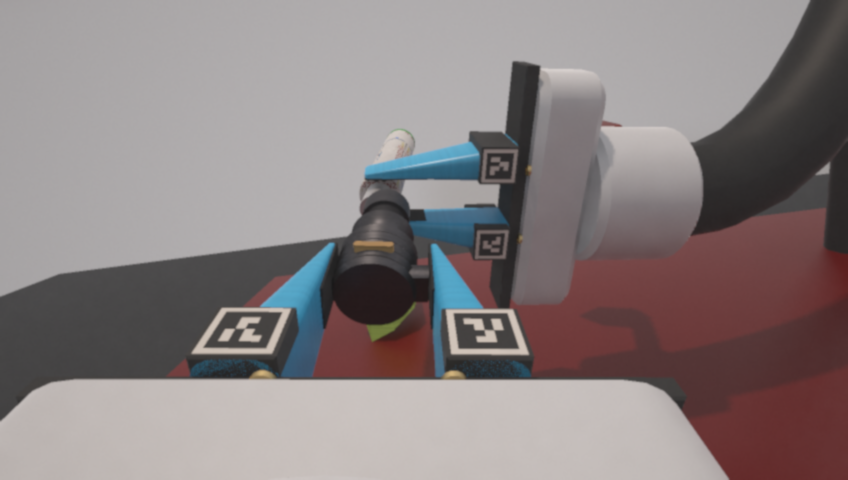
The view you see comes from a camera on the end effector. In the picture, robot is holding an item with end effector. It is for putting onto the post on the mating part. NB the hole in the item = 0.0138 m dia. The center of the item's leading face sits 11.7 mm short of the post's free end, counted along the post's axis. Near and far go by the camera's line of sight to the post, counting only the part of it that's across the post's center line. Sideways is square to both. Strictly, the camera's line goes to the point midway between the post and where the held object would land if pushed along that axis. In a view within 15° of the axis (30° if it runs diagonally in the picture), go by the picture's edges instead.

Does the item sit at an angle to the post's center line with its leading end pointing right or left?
left
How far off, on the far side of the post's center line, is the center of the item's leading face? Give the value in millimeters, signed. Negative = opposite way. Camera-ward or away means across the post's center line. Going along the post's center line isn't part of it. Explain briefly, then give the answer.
Leading end at (387, 209), post at (373, 209)
Gap along the axis ≈ 11.7 mm
Pushed straight on, it lands at (390, 199)
Its miss has a component of 15.2 px to the near side
Scale that way ≈ 2.09 px/mm
Offset = 15.2 / 2.09 = 7.3 mm
So: -7.3
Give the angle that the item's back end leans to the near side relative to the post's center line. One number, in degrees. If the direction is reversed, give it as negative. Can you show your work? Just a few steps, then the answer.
If it were straight, the item would be seen about 23° from end-on
It's seen about 29° from end-on
Its back end leans 29 - 23 = 6° to the far side, so its leading end points to the near side
So: -6
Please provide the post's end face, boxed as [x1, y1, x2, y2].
[359, 196, 388, 222]
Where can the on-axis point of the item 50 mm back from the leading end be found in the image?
(374, 283)
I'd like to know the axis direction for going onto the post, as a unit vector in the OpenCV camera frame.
[0.05, -0.43, 0.90]
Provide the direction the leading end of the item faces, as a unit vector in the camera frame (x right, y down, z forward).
[0.01, -0.54, 0.84]
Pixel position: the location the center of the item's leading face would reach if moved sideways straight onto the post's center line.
(369, 219)
